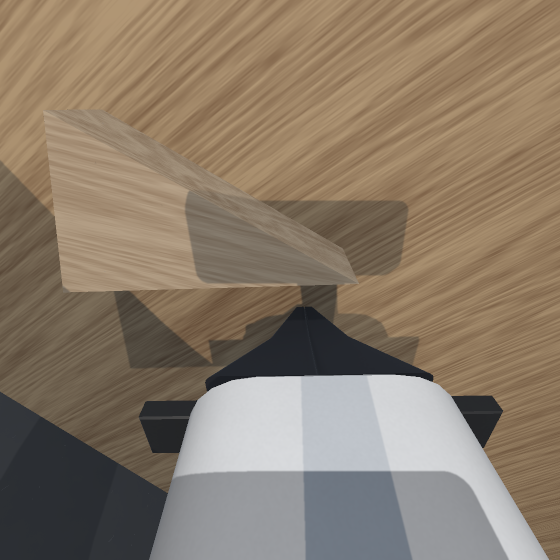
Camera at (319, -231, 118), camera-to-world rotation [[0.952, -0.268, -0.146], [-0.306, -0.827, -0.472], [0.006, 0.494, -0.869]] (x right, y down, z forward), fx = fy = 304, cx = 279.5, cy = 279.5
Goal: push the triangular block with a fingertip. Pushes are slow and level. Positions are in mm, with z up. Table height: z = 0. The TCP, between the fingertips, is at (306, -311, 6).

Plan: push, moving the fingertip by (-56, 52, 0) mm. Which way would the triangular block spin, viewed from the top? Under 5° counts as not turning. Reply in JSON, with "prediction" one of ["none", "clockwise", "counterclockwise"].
{"prediction": "clockwise"}
